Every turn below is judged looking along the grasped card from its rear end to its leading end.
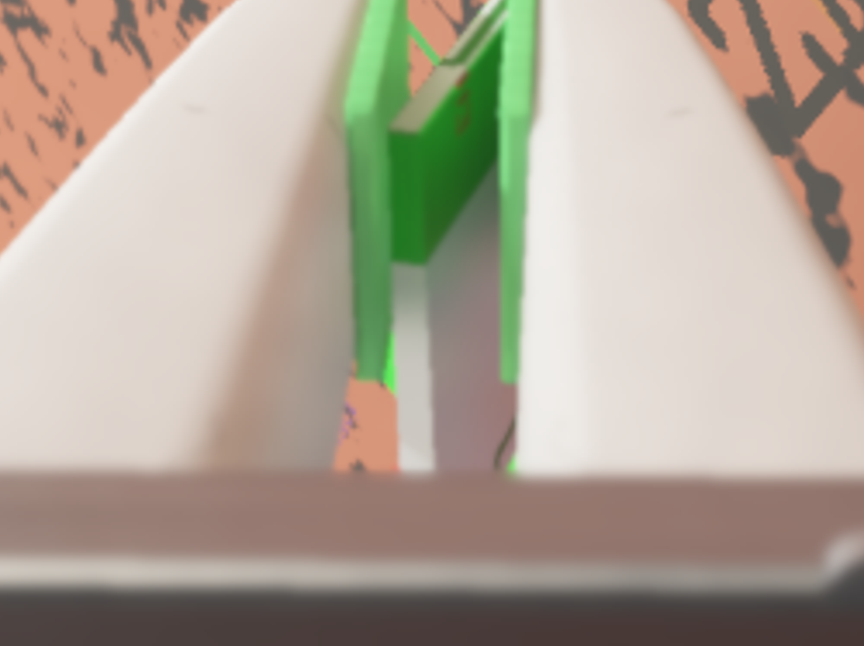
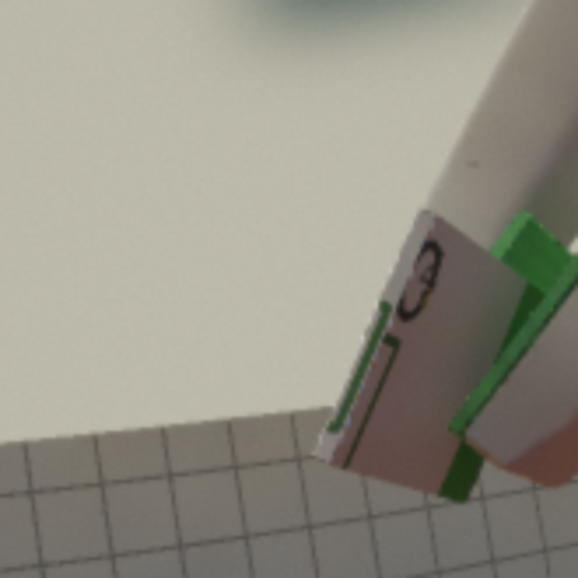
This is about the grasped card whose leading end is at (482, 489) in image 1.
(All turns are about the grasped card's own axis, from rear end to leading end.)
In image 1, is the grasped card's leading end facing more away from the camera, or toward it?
away
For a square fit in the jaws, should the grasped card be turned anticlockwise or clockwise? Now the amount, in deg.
anticlockwise, 15 deg
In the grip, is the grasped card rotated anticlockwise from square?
no
